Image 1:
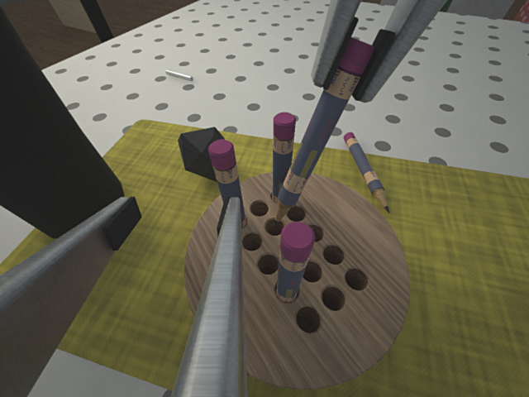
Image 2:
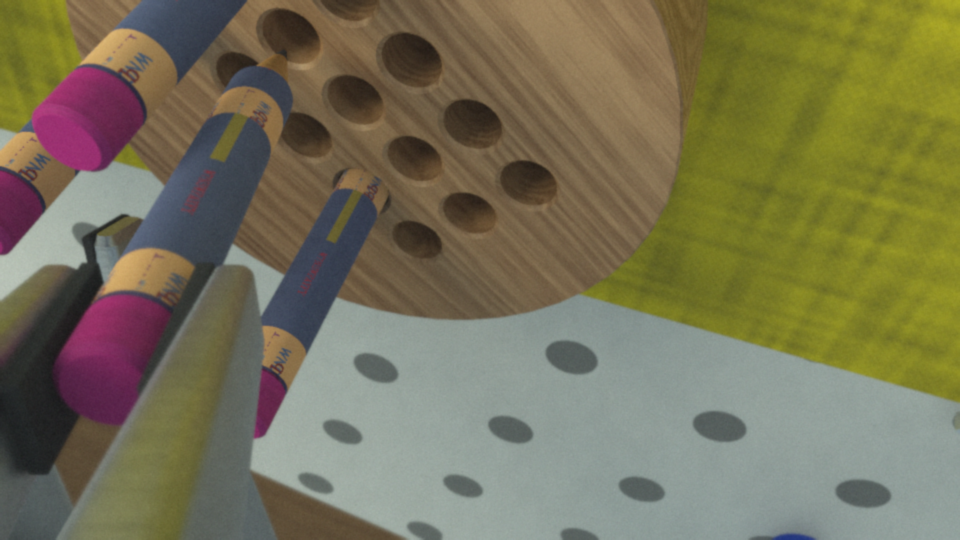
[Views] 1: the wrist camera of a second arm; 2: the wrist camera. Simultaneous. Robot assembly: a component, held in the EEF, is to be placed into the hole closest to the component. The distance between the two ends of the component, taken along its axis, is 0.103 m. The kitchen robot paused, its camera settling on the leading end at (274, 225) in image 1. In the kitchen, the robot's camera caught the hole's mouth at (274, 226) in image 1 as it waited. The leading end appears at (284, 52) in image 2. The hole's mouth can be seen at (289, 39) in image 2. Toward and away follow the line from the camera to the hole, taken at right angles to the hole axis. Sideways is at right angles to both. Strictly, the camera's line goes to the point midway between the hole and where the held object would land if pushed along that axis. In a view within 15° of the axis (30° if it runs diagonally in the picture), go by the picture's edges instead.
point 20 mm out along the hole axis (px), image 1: (275, 209)
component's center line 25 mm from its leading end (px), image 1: (288, 197)
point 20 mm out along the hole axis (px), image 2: (245, 98)
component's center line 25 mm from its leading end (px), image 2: (258, 100)
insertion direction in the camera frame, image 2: [0.27, -0.71, 0.65]
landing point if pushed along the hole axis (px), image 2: (290, 43)
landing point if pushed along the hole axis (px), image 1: (274, 227)

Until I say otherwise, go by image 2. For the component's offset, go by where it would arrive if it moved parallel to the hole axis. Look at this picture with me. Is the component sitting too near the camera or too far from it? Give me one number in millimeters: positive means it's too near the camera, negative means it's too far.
-0.7 mm

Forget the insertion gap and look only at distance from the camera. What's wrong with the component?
Too far from the camera.

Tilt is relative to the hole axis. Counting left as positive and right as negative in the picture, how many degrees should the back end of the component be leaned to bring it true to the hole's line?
3°

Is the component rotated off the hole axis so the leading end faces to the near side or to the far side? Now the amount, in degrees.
21 deg to the far side

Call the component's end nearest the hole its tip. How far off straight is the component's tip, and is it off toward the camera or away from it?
21°, away from the camera

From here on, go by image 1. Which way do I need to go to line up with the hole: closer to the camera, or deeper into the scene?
Deeper into the scene.

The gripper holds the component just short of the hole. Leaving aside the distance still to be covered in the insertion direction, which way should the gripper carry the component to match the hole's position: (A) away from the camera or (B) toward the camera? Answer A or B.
A
